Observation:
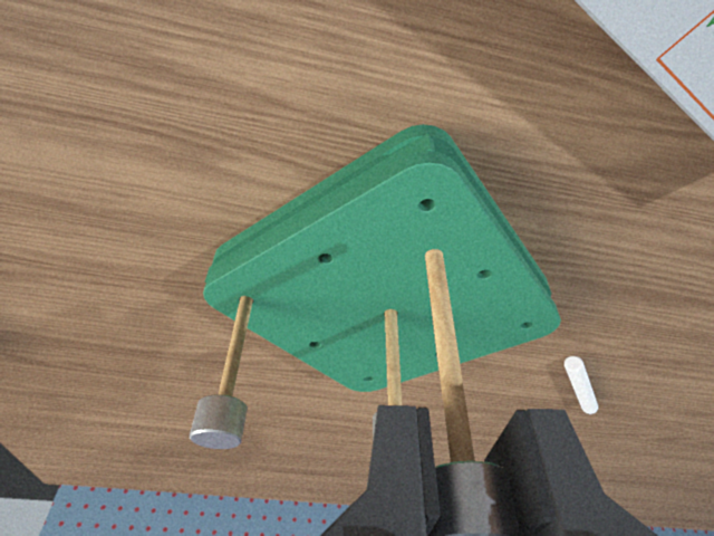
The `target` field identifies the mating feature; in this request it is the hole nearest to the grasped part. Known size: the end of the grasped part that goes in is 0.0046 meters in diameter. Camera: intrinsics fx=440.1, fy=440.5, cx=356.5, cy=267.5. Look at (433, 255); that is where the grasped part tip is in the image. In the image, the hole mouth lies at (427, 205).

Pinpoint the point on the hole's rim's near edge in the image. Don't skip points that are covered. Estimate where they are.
(426, 199)

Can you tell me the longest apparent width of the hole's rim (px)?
16

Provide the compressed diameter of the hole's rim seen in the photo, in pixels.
12

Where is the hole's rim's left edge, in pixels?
(419, 207)

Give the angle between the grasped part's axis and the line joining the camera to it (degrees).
48

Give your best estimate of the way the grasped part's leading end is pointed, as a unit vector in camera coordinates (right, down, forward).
[0.01, -0.75, 0.66]

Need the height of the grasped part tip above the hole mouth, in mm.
20.0

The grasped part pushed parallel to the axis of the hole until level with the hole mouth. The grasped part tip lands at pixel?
(427, 205)

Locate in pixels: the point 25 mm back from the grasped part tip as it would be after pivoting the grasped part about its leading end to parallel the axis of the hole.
(445, 335)

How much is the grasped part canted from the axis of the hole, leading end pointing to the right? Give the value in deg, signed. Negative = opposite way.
0

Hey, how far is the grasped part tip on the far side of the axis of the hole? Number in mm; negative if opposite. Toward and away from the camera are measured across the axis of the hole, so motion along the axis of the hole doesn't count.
0.0
